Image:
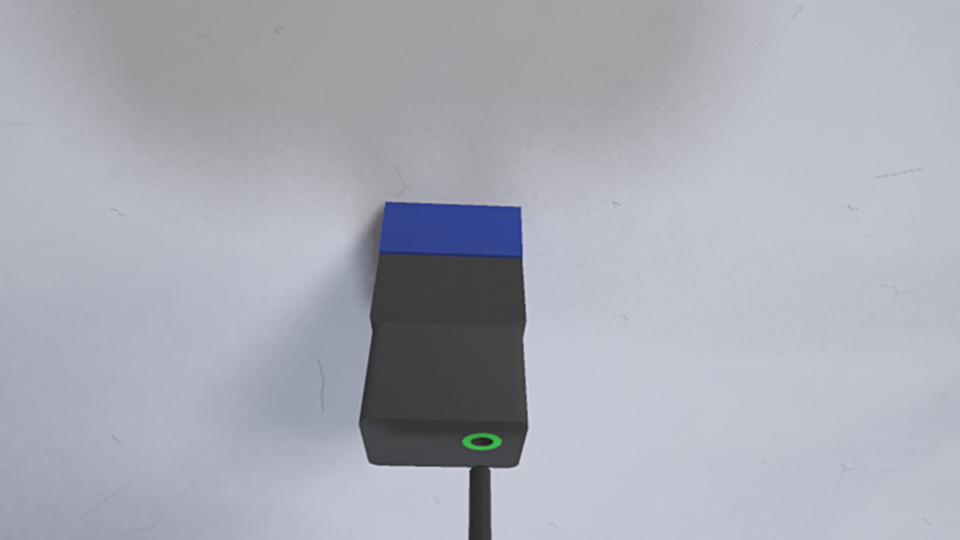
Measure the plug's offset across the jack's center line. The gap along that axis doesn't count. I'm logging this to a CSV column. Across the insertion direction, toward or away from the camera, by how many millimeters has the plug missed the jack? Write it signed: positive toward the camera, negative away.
6
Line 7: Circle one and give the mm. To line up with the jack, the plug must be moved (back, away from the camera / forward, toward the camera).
Back, away from the camera, 6 mm
